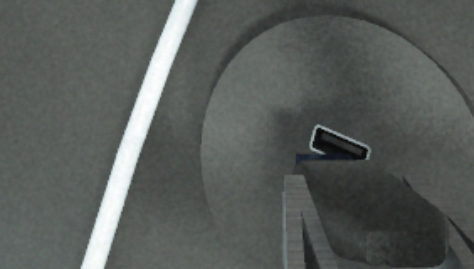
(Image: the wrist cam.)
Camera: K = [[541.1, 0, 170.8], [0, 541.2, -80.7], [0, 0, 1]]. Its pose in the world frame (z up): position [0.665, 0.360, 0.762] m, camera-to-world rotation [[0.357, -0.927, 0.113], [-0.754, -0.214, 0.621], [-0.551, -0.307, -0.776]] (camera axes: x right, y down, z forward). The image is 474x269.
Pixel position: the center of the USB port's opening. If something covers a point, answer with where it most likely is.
[339, 147]
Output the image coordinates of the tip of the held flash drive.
[321, 163]
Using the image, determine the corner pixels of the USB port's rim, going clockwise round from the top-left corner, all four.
[317, 126], [368, 148], [362, 170], [311, 147]
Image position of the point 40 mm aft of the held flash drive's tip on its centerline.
[388, 231]
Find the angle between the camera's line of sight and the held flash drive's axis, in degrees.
19.3°
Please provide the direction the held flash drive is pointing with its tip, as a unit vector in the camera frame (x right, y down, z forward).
[0.02, 0.18, 0.98]
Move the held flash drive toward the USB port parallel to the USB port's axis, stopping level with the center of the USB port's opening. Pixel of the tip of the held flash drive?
[327, 163]
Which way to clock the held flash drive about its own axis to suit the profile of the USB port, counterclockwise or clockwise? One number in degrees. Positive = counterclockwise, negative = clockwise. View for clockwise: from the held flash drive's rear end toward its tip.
-19.4
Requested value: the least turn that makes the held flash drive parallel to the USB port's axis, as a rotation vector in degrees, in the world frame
[-34, -3, 0]
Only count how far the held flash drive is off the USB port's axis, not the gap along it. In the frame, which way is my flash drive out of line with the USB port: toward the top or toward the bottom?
bottom
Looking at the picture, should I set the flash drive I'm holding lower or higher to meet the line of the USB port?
higher
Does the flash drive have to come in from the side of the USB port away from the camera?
Yes
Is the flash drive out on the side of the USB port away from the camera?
Yes
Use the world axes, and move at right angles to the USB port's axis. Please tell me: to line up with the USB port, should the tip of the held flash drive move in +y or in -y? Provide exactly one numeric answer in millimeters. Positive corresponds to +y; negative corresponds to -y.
-1.5
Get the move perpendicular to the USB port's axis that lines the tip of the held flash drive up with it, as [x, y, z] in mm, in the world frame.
[4.4, -1.5, 0.0]
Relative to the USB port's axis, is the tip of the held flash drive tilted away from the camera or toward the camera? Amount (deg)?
away, 31.4°
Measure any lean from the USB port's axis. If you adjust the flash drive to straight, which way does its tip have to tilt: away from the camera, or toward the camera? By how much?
Toward the camera, 31.4 degrees
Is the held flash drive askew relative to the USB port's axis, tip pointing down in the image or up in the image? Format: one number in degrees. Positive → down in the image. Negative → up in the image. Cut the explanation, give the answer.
-14.5
